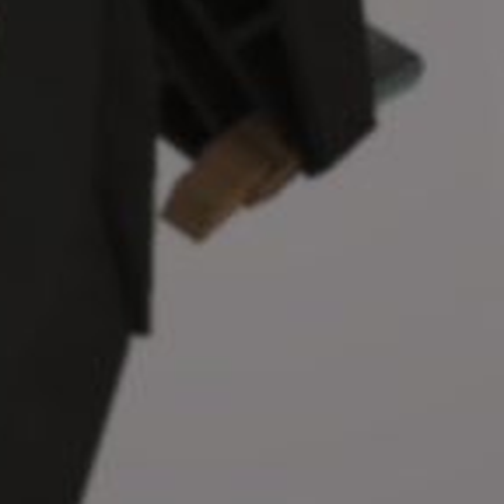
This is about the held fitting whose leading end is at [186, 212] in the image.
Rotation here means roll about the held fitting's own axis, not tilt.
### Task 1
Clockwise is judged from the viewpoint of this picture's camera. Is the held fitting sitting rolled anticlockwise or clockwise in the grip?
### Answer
Anticlockwise
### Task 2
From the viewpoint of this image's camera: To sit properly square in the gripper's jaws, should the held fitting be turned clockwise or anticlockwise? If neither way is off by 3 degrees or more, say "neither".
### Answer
Clockwise
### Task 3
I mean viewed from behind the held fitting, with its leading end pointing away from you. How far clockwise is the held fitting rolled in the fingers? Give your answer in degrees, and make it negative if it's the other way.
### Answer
+32
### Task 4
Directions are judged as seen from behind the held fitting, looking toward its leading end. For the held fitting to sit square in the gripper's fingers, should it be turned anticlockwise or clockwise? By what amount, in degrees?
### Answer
32 degrees anticlockwise
